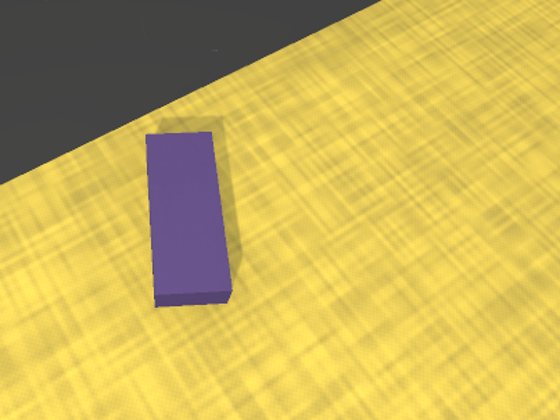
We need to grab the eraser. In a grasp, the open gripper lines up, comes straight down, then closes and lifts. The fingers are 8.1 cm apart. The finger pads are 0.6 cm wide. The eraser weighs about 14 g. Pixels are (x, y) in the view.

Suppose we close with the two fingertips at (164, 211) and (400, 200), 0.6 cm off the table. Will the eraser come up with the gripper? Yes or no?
No
